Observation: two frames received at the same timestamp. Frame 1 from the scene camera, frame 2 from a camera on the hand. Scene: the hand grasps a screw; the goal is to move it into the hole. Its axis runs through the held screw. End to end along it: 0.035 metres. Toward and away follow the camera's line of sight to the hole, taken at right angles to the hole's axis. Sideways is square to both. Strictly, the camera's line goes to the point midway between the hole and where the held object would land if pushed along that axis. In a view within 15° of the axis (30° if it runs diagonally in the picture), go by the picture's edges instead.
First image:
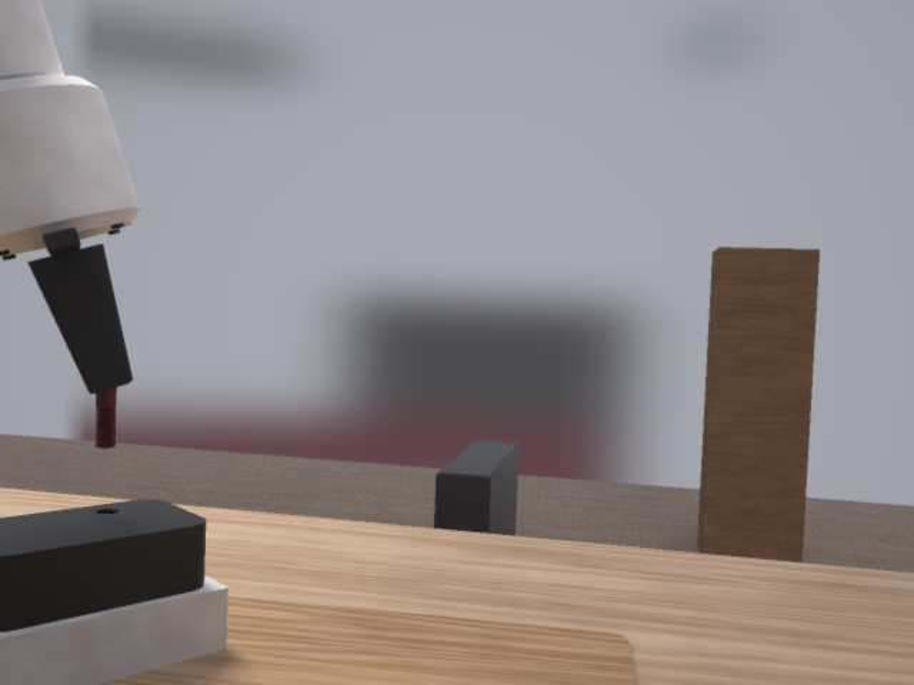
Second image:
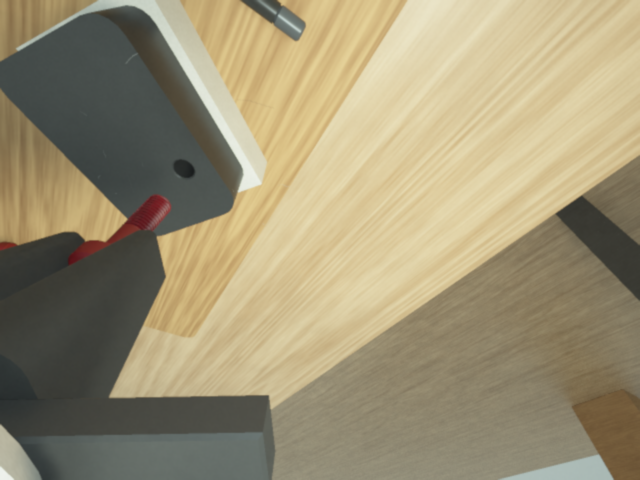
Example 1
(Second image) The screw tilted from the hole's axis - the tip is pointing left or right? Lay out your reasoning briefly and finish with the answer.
Tip at (160, 203)
10 mm back along its center line: (145, 220)
If it were straight, that would be at (149, 220)
The difference has a component of 3.7 px left
At about 3.41 px/mm, that's 3.7 / 3.41 = 1.1 mm
Its back end leans asin(1.1 / 10) = 6° that way, so its tip points right
=> right

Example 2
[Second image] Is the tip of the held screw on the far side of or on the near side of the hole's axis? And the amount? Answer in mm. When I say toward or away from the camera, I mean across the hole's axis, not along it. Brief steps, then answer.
The second image: tip at (160, 203), hole at (183, 169)
The first image: tip at (105, 446), hole at (107, 511)
Let g be the gap along the axis, d the offset away from the second image's camera, and s the offset to the right in the second image
s ≈ -0.3 mm
In the second image it looks 14.3 mm out along the axis: 0.58 g + 0.81 d = 14.3
In the first image it looks 26.3 mm out along the axis: 0.97 g - 0.15 d + 0.18 s = 26.3
Solving: g = 26.9 mm, d = -1.6 mm
=> 1.6 mm to the near side
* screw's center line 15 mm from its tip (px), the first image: (106, 410)
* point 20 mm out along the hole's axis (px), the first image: (108, 462)
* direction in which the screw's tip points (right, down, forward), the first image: [-0.09, 0.98, 0.17]
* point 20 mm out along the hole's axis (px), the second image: (166, 195)
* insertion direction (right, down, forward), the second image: [-0.01, -0.66, 0.76]
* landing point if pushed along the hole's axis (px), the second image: (184, 166)
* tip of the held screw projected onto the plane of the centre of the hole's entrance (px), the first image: (103, 510)

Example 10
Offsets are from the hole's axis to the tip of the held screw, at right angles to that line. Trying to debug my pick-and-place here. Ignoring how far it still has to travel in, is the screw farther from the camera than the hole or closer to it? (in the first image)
Farther

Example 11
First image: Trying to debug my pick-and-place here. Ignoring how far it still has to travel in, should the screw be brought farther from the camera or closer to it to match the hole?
Closer
